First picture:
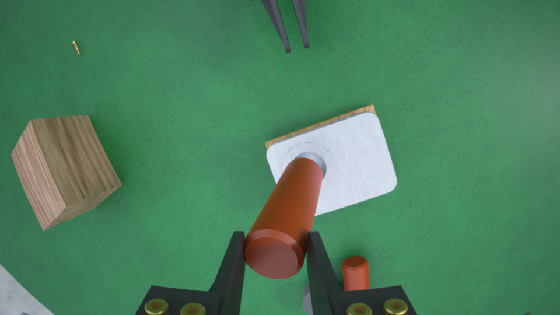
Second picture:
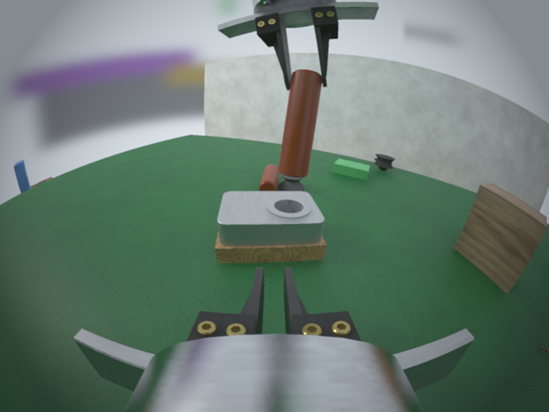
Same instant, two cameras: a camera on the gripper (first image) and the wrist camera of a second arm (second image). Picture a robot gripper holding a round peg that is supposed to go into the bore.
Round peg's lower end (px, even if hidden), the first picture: [303, 174]
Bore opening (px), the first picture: [308, 169]
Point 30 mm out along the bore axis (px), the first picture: [305, 179]
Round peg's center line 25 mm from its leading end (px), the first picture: [296, 193]
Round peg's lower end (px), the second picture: [292, 175]
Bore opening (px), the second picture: [288, 205]
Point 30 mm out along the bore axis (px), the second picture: [291, 171]
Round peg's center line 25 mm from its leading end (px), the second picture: [297, 142]
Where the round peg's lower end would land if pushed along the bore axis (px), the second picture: [289, 207]
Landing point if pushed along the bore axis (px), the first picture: [307, 165]
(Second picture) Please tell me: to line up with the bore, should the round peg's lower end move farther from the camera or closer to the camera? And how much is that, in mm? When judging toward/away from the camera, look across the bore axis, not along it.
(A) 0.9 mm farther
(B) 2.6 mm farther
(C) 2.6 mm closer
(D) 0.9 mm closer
B
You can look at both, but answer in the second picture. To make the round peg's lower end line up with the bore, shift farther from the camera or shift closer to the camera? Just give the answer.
Farther
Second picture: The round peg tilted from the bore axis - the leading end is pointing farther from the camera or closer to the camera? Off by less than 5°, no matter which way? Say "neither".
Closer
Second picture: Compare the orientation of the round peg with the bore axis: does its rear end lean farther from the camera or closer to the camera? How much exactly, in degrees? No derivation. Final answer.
8.7° farther
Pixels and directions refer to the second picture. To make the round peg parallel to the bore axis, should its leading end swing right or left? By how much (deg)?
4.1° right
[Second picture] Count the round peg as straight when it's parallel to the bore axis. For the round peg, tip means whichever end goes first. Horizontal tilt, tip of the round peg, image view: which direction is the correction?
Right
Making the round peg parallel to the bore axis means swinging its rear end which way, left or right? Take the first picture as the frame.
Right
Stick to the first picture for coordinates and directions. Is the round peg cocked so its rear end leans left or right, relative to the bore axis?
Left
